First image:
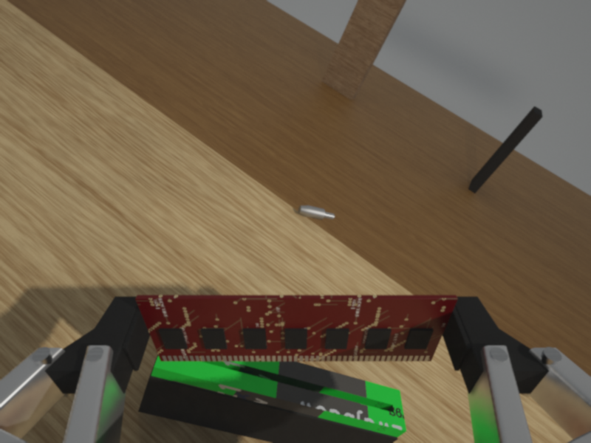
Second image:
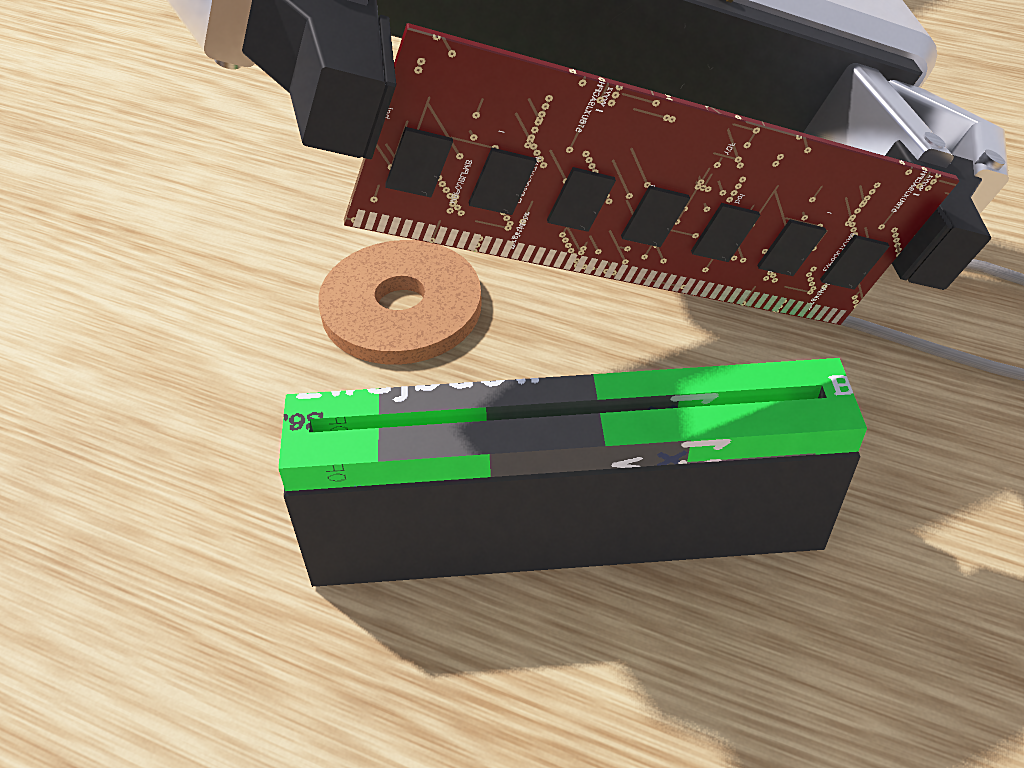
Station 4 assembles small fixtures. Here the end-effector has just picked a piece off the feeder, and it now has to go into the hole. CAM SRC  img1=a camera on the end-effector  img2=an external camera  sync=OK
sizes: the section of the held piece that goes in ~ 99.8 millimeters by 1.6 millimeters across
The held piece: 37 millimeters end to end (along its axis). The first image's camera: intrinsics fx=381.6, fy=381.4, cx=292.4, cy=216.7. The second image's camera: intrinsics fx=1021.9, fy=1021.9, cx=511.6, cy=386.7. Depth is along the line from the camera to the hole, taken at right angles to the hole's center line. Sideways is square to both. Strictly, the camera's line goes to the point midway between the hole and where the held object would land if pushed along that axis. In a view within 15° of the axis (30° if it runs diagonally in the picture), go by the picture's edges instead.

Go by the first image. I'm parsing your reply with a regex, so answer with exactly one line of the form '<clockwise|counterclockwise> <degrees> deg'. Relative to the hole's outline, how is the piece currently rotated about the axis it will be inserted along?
counterclockwise 4 deg

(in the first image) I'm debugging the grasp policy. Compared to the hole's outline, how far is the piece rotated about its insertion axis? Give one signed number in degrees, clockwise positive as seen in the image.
-4°

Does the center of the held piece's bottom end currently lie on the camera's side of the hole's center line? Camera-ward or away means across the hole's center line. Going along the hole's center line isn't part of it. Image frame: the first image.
Yes

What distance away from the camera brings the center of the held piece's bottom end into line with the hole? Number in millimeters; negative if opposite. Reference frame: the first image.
10

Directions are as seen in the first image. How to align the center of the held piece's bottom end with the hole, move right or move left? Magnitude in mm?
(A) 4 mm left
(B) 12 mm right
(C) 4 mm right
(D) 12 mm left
C

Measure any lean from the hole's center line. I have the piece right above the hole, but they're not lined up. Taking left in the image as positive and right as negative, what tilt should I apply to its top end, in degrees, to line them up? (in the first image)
-18°

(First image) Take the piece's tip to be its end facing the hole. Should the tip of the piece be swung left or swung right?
It should be swung left.
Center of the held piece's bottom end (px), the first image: [295, 359]
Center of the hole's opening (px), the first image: [290, 381]
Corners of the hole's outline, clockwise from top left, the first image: [178, 347], [391, 404], [392, 412], [175, 355]
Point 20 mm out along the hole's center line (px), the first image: [308, 358]
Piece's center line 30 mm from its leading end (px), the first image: [296, 309]
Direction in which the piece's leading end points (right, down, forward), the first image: [0.00, 0.77, 0.63]
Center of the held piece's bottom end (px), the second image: [614, 277]
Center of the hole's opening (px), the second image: [569, 408]
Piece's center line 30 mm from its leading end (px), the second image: [693, 143]
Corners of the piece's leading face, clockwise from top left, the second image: [359, 223], [826, 318], [829, 323], [359, 229]
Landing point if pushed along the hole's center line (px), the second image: [606, 380]
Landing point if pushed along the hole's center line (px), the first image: [270, 392]

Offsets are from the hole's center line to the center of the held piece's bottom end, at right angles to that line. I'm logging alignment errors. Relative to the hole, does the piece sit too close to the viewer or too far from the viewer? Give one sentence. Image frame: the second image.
It sits too far from the viewer.
